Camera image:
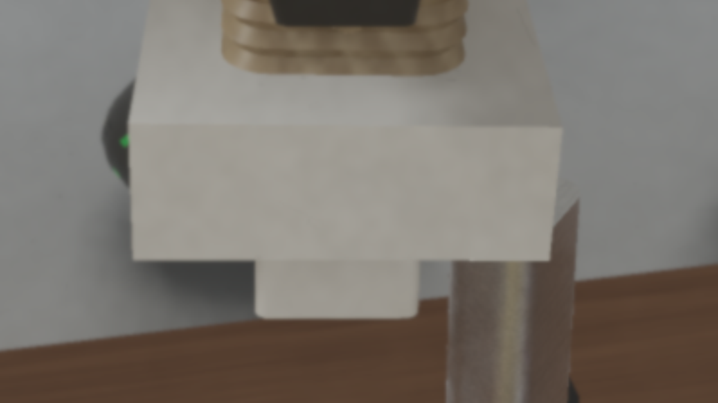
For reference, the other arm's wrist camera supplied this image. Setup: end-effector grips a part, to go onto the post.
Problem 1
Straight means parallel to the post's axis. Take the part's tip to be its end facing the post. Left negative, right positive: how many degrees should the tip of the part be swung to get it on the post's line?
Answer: 2°
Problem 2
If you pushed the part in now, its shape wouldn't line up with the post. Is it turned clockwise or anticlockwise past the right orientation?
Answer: It's turned anticlockwise past it.
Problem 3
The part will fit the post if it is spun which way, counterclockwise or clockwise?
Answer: clockwise
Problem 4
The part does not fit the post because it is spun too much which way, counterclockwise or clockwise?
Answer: counterclockwise
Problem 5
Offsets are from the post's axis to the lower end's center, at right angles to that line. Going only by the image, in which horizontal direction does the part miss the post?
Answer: Leftward
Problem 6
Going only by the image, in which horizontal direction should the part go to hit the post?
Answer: Rightward
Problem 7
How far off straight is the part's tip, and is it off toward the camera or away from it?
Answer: 2°, away from the camera
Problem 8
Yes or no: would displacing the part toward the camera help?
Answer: No
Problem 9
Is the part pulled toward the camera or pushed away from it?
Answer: pulled
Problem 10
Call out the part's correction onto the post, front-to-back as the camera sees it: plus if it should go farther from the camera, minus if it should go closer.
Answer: +13 mm
